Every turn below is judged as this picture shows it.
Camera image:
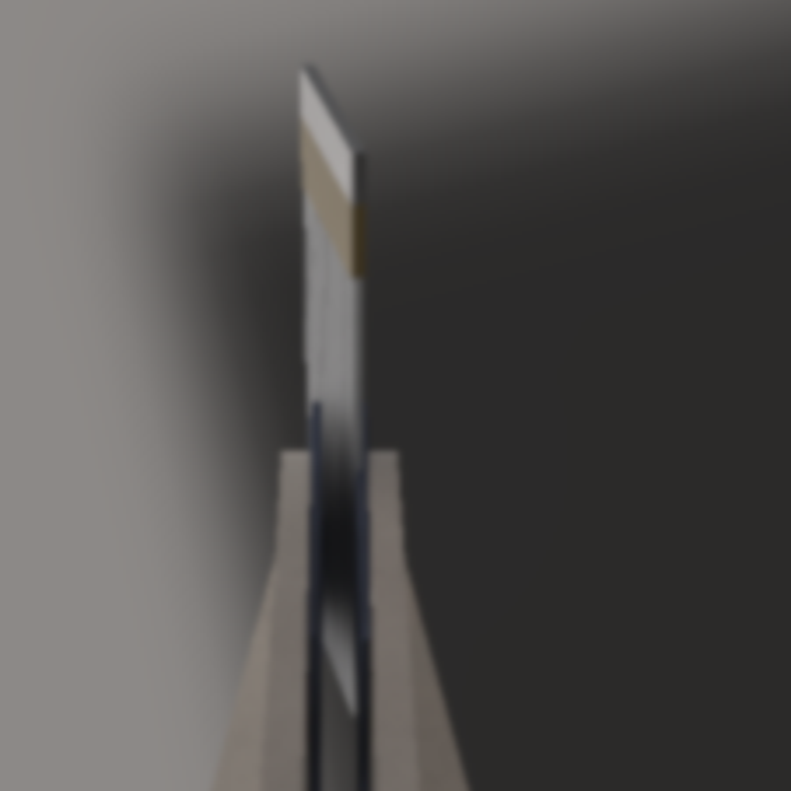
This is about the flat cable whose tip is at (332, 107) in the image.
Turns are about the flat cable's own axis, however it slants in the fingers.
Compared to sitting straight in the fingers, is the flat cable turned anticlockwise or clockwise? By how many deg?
14.4° anticlockwise
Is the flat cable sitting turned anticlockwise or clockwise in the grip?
Anticlockwise
